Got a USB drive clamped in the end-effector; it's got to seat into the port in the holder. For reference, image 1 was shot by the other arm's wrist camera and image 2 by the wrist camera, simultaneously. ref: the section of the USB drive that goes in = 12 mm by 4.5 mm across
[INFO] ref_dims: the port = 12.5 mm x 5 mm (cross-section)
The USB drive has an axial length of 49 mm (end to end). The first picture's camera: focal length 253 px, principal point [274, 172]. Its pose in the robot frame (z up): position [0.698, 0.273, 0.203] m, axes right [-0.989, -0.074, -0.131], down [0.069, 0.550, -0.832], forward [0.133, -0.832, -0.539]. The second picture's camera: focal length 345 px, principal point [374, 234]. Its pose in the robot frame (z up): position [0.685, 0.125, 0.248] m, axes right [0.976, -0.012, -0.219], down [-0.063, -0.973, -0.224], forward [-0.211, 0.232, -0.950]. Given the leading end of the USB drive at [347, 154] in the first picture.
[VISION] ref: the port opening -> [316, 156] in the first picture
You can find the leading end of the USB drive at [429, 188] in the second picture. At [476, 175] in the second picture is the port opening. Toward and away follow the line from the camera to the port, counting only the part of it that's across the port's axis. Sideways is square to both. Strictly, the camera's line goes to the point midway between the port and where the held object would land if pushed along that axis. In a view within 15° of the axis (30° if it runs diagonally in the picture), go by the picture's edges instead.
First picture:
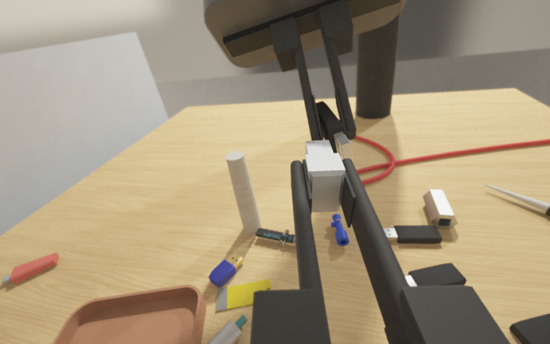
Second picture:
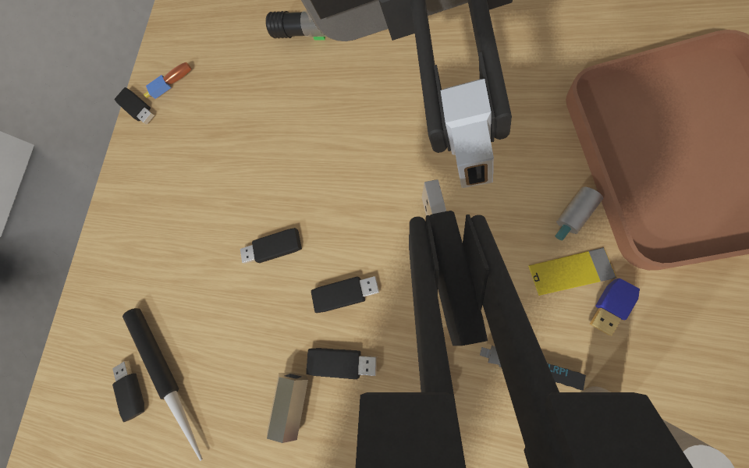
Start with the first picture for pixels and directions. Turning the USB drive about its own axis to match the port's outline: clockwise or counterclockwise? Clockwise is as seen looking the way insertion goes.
Counterclockwise
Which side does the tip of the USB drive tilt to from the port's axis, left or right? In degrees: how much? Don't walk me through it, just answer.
6° right
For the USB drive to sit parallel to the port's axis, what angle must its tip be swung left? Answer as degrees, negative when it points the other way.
6
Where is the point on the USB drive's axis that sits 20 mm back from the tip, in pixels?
[334, 135]
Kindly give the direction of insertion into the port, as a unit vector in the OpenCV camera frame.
[0.00, 0.58, -0.82]
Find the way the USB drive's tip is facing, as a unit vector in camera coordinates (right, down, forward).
[0.11, 0.57, -0.81]
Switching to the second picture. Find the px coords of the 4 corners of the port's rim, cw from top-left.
[467, 168], [484, 164], [484, 181], [469, 184]
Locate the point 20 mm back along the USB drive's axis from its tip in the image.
[444, 245]
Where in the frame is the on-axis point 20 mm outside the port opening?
[486, 235]
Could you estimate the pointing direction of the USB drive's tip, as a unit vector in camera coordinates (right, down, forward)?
[-0.18, -0.93, 0.32]
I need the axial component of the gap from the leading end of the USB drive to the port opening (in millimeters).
1.4
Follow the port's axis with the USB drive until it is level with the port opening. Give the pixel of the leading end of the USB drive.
[428, 184]
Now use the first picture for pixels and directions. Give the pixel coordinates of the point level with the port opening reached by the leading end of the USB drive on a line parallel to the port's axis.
[348, 155]
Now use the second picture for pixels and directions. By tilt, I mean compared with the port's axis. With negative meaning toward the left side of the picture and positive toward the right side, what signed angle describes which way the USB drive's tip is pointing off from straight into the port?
-6°
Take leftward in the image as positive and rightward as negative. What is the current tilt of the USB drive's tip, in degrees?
6°
